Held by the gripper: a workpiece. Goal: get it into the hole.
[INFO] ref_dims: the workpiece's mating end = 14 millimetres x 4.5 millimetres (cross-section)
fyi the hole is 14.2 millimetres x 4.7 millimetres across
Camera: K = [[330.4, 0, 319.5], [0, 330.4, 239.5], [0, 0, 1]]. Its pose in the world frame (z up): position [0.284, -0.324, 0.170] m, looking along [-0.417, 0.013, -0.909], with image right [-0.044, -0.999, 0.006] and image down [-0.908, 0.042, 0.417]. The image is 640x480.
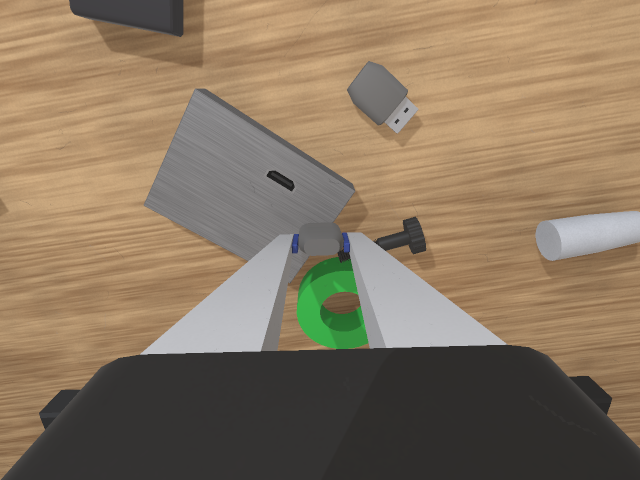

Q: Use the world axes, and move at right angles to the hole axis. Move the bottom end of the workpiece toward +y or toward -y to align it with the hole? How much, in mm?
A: 17 mm +y
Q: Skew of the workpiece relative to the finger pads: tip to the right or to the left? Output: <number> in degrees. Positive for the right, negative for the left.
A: -2.0
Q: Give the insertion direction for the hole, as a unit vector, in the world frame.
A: [0.00, 0.00, -1.00]
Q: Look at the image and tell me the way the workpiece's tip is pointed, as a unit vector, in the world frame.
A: [-0.11, 0.04, -0.99]
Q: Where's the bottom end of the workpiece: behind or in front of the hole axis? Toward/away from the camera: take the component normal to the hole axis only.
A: behind
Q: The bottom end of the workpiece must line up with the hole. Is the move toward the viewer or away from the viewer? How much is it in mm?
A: 21 mm toward
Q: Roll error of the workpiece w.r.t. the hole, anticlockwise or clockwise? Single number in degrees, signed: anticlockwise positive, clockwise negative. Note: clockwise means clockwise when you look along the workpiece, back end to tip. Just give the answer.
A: 34.1
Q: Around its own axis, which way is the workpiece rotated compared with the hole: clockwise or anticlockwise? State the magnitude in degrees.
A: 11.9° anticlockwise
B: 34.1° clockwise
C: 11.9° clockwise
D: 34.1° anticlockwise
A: D
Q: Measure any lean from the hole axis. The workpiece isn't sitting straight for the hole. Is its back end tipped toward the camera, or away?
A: Toward
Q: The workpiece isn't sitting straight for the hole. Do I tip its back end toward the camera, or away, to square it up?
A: Away
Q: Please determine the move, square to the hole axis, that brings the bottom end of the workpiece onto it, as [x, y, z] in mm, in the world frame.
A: [24.9, 16.7, 0.0]
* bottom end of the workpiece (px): (318, 227)
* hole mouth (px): (281, 179)
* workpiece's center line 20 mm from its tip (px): (320, 239)
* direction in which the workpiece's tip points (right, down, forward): [-0.04, -0.31, 0.95]
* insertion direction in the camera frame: [-0.01, -0.42, 0.91]
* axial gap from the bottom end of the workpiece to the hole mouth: 1 mm
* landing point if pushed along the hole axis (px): (318, 226)
